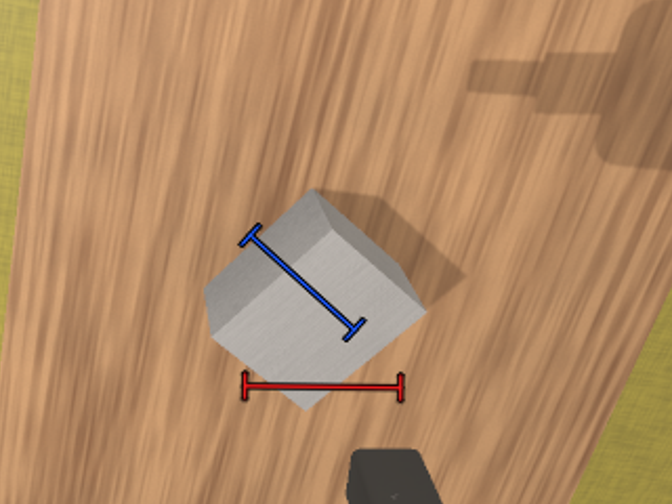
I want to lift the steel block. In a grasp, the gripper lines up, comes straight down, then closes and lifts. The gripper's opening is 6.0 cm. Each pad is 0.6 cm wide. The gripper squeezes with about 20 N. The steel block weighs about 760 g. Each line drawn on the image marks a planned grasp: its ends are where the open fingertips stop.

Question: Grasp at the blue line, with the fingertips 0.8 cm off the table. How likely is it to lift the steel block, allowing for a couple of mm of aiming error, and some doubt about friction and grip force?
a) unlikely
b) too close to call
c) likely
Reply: c
